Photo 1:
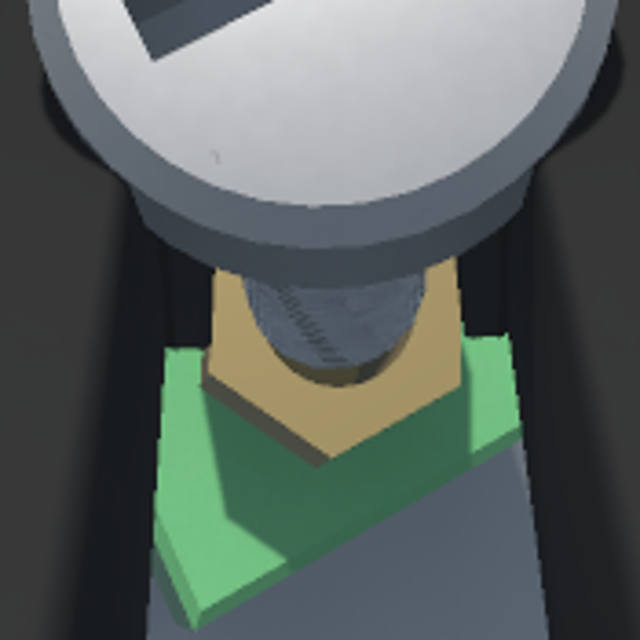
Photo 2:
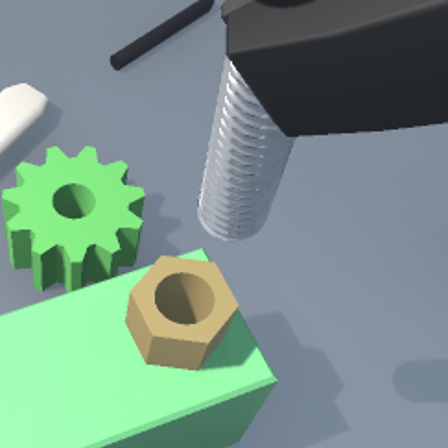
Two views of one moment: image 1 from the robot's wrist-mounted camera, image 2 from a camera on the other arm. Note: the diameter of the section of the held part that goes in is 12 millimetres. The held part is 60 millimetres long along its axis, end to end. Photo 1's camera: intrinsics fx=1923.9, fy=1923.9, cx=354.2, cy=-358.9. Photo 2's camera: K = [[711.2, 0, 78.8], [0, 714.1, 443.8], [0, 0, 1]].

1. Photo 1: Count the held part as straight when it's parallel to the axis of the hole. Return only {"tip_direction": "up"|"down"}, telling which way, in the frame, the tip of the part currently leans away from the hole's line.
{"tip_direction": "down"}
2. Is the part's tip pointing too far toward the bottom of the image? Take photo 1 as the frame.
Yes
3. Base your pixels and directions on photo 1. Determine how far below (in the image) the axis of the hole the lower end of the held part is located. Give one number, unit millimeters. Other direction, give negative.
2.7
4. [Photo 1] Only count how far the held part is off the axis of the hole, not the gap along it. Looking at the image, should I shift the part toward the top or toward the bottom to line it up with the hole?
Shift it toward the top of the image.
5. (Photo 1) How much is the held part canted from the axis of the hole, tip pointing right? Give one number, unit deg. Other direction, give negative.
6.9
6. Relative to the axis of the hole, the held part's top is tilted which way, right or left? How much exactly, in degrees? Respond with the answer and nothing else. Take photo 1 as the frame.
left, 6.9°
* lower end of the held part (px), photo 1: [334, 276]
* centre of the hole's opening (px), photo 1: [338, 302]
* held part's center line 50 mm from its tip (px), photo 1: [325, 23]
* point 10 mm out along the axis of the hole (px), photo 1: [353, 284]
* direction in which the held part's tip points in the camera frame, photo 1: [0.00, 0.50, 0.87]
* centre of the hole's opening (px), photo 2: [184, 298]
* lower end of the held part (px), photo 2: [231, 211]
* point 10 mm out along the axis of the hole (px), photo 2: [192, 270]
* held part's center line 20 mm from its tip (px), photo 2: [254, 130]
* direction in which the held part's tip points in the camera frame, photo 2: [0.05, 0.25, 0.97]
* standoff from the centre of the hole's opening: 32.7 mm
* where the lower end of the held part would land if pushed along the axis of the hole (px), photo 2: [196, 315]
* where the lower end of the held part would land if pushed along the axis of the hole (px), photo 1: [288, 336]
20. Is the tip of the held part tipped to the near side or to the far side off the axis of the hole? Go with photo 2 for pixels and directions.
far side
